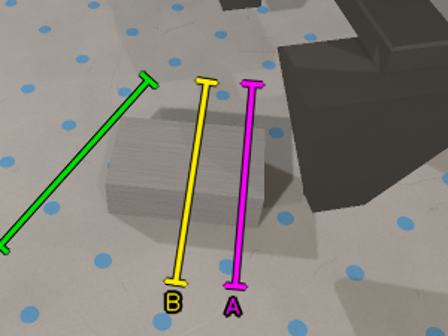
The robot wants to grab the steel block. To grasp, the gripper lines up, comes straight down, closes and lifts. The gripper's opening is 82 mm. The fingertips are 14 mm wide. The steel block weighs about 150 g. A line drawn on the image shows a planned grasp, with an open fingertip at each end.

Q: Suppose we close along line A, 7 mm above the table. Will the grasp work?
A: Yes.
